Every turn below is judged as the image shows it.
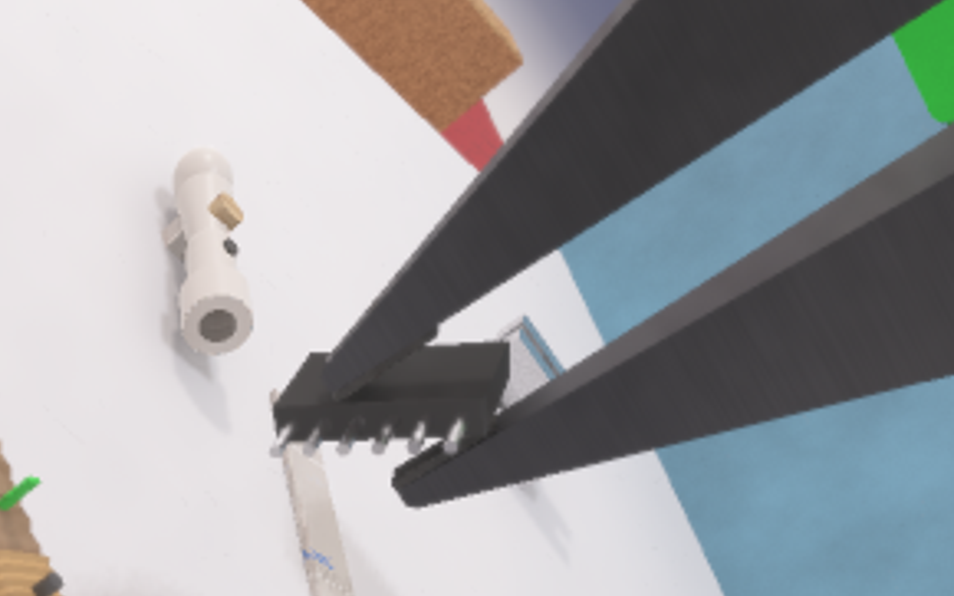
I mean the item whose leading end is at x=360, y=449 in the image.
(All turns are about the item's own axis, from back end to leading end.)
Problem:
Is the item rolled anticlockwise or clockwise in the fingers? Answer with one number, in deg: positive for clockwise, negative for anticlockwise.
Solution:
28
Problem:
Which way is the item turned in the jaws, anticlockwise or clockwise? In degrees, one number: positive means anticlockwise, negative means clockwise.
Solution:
-28
